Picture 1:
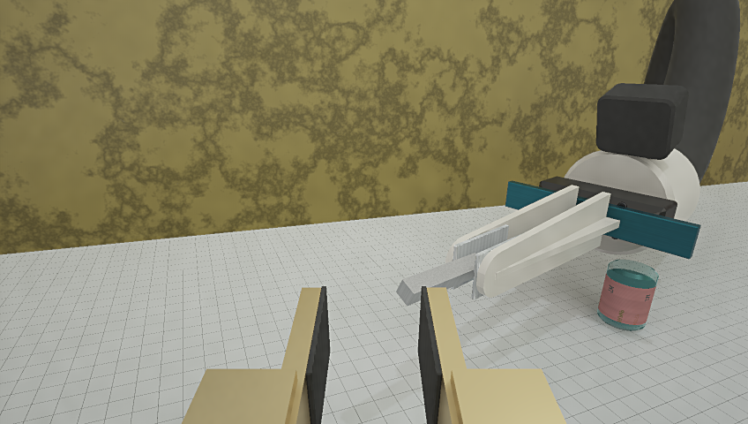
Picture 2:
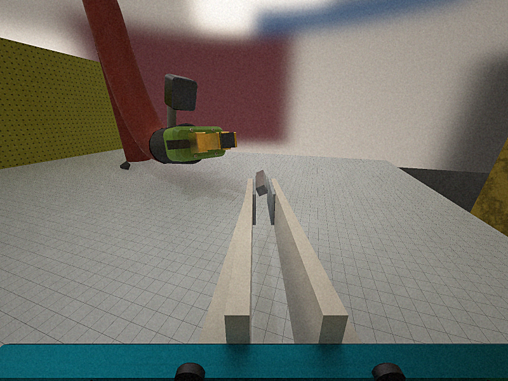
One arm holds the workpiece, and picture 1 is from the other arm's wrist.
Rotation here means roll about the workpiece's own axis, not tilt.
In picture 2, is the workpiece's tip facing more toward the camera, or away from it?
Away
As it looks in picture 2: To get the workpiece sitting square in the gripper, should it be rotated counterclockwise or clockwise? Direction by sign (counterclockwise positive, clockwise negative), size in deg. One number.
-25
